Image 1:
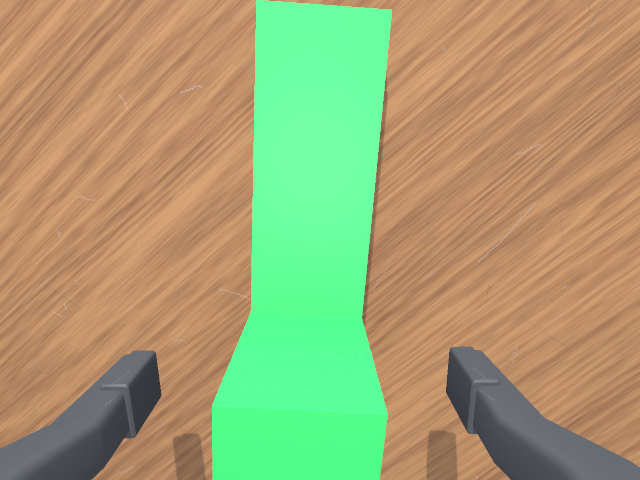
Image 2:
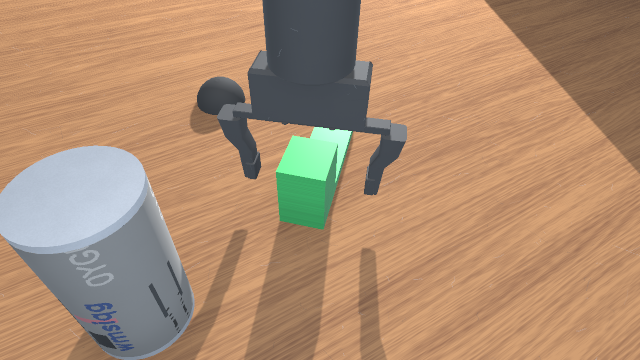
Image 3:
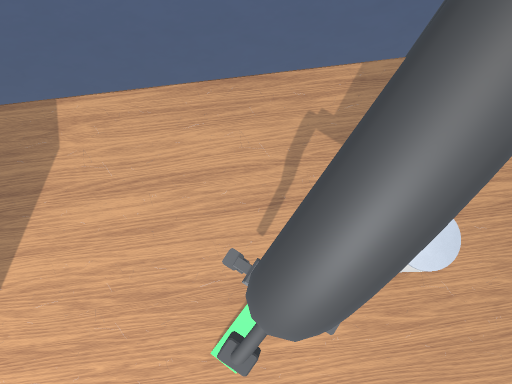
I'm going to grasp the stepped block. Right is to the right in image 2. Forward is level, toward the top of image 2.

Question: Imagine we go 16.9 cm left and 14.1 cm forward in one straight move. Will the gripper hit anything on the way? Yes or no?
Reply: Yes
